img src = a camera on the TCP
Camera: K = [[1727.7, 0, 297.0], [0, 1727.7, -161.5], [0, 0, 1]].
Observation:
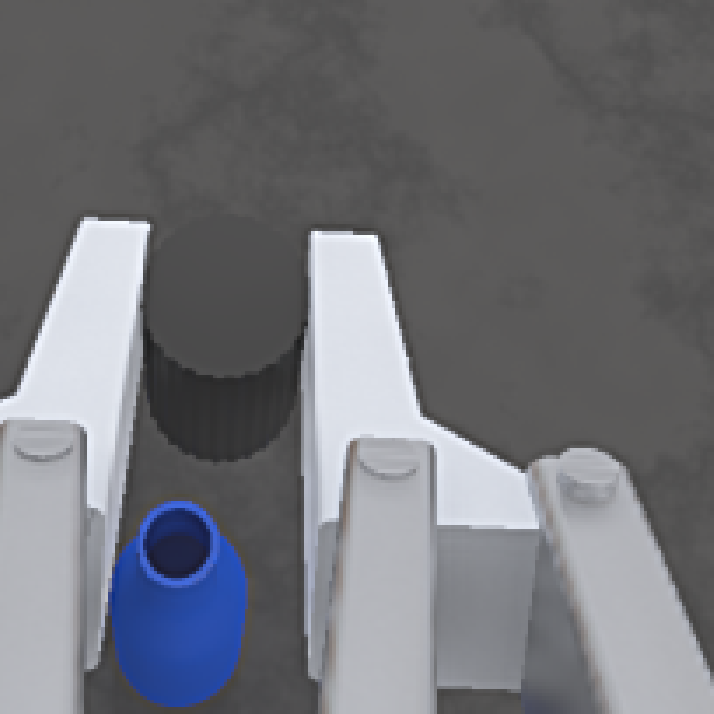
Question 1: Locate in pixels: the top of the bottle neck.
(178, 542)

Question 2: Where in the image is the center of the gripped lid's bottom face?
(221, 386)

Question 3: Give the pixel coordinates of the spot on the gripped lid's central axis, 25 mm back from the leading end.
(225, 299)

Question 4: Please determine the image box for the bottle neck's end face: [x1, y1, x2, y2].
[136, 500, 219, 587]

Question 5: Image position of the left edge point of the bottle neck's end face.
(136, 542)

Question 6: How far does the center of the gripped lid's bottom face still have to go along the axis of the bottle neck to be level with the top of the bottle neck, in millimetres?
Hard to tell from nearly end-on: roughly 31 to 54 mm. A side view would help.

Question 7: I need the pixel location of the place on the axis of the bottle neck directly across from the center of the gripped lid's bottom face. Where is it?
(177, 448)

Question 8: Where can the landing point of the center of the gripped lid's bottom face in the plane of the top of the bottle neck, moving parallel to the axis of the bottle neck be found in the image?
(216, 488)

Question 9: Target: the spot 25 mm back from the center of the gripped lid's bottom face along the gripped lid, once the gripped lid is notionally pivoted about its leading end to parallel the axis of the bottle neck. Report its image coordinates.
(226, 300)

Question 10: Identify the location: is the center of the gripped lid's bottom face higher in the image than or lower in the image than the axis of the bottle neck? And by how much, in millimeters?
Higher, 6.5 mm

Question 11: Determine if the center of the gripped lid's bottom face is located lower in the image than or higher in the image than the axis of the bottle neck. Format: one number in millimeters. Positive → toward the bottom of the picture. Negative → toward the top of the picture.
-6.5

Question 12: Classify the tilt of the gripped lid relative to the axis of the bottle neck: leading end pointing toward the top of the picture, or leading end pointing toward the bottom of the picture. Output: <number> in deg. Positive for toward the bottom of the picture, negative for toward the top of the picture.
0
